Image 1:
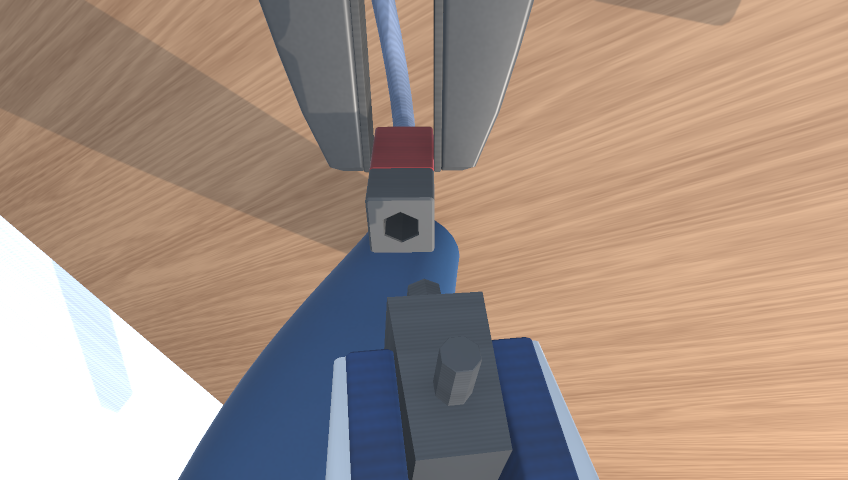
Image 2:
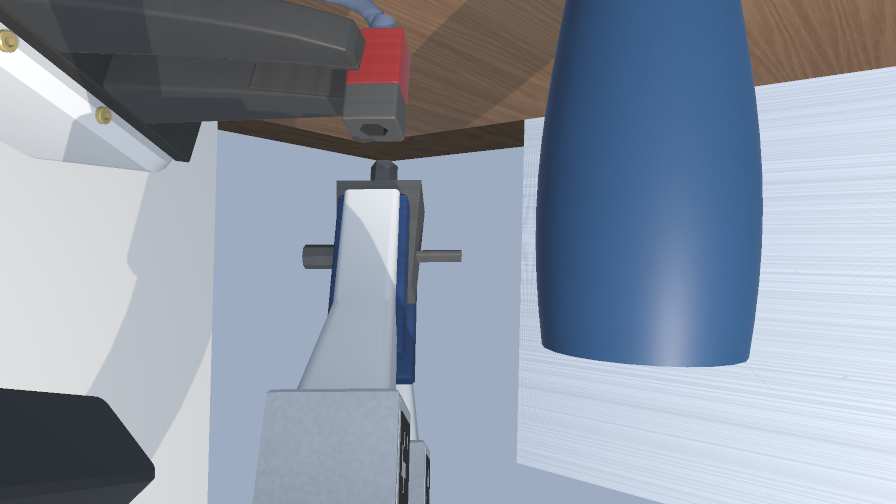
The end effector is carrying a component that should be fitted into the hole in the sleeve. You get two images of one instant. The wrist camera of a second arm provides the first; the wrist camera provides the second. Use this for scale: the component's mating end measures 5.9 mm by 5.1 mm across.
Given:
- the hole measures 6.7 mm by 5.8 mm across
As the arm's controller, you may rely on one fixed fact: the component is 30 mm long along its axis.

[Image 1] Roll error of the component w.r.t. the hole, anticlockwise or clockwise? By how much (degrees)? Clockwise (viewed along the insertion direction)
5° clockwise
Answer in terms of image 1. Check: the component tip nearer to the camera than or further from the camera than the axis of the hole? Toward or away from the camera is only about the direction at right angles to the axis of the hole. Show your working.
Image 1: leading end at (422,289), hole at (400,227)
Image 2: leading end at (384,166), hole at (373,130)
Let g be the gap along the axis, d the offset away from image 1's camera, and s the offset to the right in image 1
s ≈ 4.0 mm
In image 1 it looks 10.0 mm out along the axis: 0.65 g + 0.76 d - 0.03 s = 10.0
In image 2 it looks 7.4 mm out along the axis: 0.89 g - 0.1 d - 0.45 s = 7.4
Solving: g = 10.8 mm, d = 4.1 mm
=> Further
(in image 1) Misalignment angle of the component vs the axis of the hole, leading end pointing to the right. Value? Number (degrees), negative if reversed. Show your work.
Leading end at (422,289)
30 mm back along its center line: (456,476)
If it were straight, that would be at (421,472)
The difference has a component of 35.8 px to the right
At about 8.1 px/mm, that's 35.8 / 8.1 = 4.4 mm
Its rear end leans asin(4.4 / 30) = 8° that way, so its leading end points to the left
=> -8
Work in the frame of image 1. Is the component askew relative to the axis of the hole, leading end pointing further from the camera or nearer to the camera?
Nearer
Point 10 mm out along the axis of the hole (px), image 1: (398,268)
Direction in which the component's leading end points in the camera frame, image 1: [-0.14, -0.71, 0.69]
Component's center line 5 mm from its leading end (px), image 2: (383,185)
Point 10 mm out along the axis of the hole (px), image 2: (370,169)
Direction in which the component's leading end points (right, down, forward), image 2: [0.00, -0.91, 0.42]
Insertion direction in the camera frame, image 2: [0.05, -0.96, 0.28]
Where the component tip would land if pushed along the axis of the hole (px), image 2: (388,122)
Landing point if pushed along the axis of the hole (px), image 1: (422,245)
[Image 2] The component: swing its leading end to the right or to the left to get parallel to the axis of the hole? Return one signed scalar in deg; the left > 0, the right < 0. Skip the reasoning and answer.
-1
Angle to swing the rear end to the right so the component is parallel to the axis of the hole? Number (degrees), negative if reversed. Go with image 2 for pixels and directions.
-1
